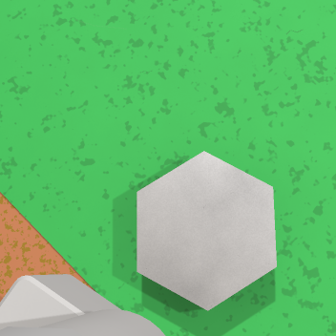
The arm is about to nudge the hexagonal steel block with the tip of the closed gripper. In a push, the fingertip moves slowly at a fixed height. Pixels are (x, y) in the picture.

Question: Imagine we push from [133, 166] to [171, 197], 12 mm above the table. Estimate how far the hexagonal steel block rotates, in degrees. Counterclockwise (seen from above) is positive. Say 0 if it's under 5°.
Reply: 0
